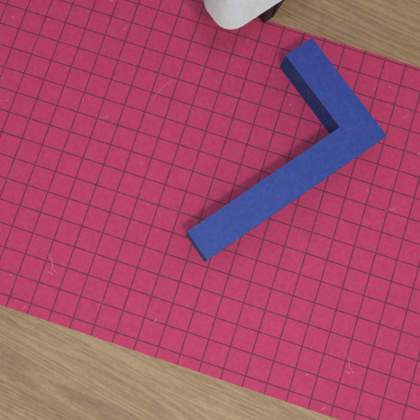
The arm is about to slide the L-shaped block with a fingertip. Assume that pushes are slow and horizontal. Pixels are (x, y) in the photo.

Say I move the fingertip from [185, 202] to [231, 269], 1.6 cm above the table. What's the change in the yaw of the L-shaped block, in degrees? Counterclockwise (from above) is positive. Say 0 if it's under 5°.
20
